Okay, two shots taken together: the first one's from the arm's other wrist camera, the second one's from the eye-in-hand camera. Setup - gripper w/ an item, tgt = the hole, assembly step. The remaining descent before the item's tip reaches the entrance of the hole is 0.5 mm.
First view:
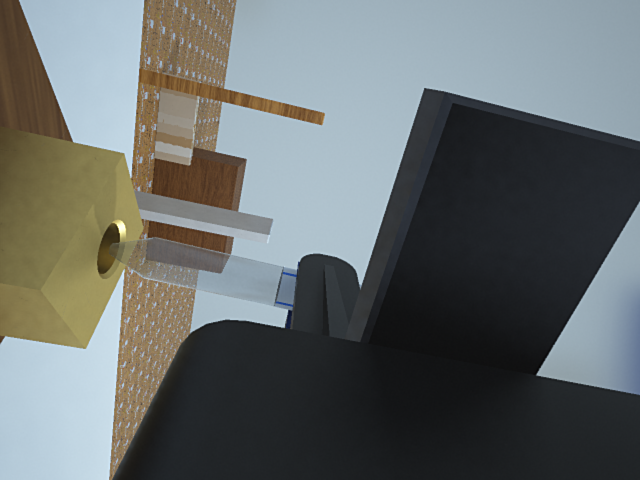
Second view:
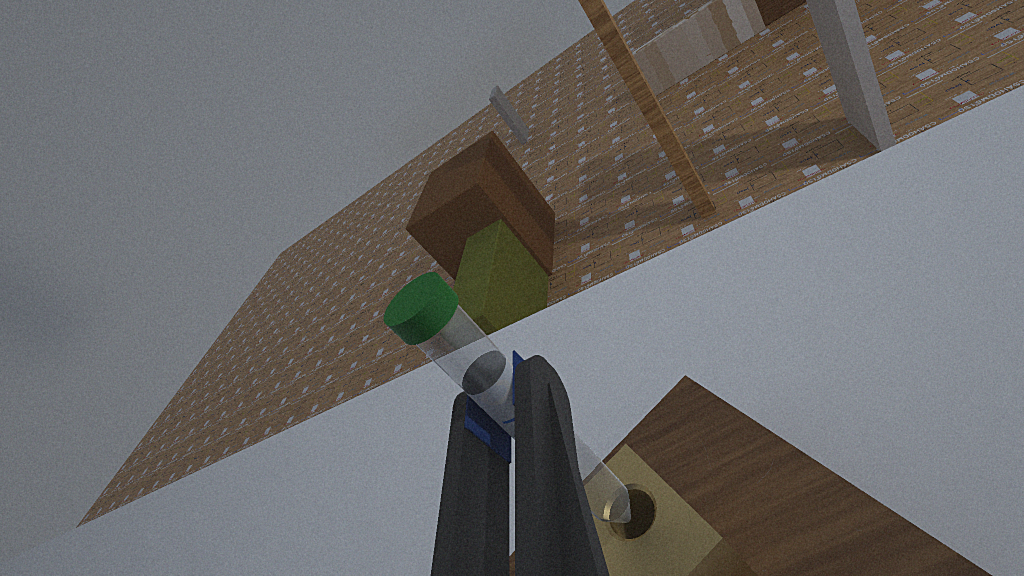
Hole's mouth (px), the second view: [629, 511]
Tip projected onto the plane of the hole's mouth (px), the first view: [109, 248]
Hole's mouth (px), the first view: [112, 249]
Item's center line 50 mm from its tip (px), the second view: [544, 433]
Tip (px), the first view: [111, 248]
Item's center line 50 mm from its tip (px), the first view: [272, 285]
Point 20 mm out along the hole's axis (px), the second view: [597, 481]
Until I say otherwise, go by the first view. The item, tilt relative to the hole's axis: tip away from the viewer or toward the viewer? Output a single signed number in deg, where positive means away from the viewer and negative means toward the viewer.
-1
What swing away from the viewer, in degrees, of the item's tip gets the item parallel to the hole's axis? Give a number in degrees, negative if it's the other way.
1
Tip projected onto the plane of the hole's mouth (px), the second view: [627, 518]
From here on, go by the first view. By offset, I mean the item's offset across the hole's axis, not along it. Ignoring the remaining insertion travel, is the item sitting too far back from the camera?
No.
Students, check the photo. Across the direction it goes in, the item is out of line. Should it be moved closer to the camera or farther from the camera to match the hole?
Farther
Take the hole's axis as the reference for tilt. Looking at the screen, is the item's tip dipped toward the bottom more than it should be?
No
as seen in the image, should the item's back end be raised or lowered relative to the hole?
it should be raised.
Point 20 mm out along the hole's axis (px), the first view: [178, 261]
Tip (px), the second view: [626, 517]
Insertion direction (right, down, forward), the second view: [0.59, 0.66, 0.48]
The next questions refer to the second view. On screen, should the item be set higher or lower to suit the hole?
higher
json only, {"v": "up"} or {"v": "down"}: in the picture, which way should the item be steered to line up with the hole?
{"v": "up"}
